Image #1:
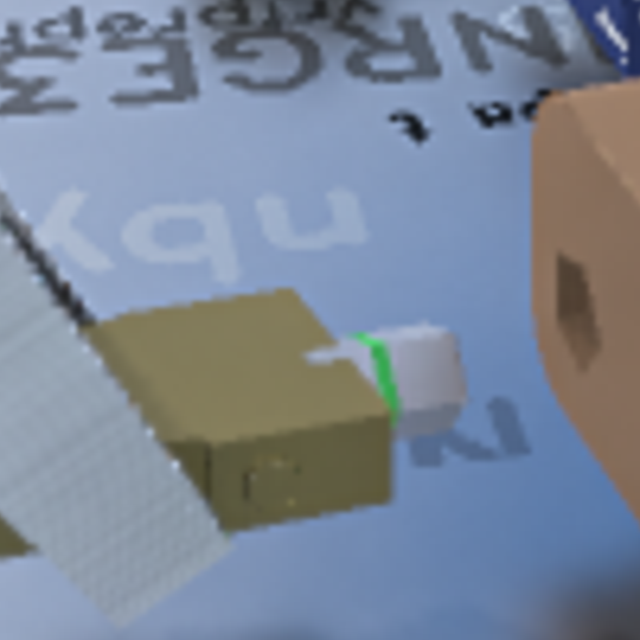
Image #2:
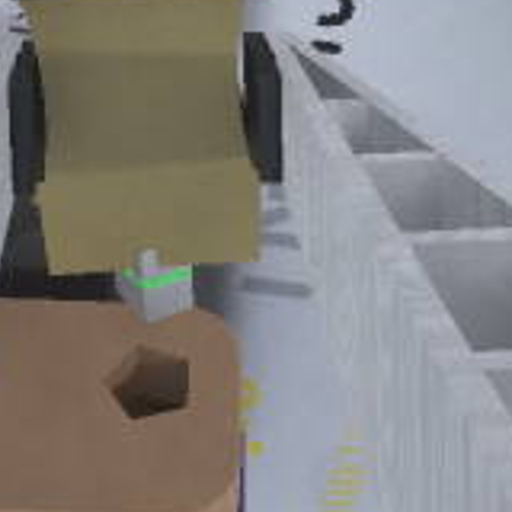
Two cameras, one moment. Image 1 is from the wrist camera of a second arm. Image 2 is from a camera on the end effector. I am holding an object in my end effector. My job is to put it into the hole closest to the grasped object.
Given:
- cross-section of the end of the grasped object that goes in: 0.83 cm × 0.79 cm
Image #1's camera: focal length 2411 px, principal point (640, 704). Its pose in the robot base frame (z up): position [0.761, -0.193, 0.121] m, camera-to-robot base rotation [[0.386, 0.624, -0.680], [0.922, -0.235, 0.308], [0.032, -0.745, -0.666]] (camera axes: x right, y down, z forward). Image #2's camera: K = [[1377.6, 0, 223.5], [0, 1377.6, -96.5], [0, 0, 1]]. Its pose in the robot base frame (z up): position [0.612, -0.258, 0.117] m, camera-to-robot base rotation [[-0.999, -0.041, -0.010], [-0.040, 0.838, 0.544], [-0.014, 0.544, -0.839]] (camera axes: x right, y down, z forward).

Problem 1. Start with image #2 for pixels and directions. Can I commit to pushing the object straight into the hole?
No. Tilt the object's rear end 4 degrees right and 4 degrees away from the camera, pivoting on its tip. Turn it 5 degrees clockwise, as seen from its rear end. Shift the object 0.8 mm left and 3.6 mm toward the camera. Then guide it straight in.

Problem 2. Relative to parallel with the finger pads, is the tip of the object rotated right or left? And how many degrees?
Right, 2 degrees

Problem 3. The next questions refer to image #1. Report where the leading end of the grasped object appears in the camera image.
(447, 373)

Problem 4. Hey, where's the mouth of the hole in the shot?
(575, 312)

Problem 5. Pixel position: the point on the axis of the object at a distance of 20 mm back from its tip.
(192, 417)

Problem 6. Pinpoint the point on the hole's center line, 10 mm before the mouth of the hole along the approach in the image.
(450, 337)

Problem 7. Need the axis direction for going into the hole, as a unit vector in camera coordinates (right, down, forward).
[0.92, -0.23, 0.31]

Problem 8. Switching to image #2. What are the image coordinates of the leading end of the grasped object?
(158, 290)

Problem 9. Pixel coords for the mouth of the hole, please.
(149, 381)

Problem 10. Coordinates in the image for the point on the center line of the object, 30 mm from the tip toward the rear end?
(142, 86)

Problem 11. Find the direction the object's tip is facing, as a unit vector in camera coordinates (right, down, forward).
[0.02, 0.79, 0.61]

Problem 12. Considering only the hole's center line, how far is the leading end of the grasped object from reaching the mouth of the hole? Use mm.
10.1 mm

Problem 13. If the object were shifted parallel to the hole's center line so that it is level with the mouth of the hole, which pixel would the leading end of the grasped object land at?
(157, 354)

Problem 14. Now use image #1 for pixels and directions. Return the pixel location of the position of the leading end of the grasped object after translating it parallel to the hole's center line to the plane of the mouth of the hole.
(572, 348)
